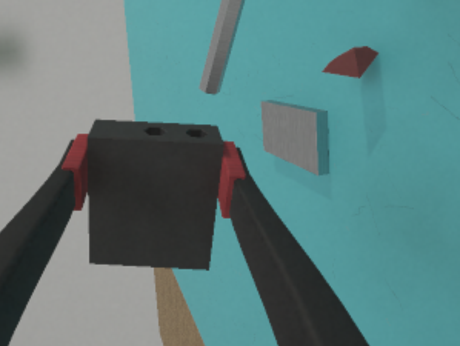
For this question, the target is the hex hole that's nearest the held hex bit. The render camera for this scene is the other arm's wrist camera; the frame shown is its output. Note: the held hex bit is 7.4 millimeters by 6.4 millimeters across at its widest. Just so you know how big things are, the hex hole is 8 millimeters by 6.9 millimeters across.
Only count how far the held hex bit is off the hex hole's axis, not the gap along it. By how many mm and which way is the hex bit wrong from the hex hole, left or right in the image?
2.9 mm right
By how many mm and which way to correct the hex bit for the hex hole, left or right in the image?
2.9 mm left
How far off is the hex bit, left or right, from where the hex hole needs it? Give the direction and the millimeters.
2.9 mm right
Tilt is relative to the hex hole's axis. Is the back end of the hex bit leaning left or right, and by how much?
Right, 9°
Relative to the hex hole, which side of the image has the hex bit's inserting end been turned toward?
Left
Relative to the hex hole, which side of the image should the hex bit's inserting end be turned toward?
Right
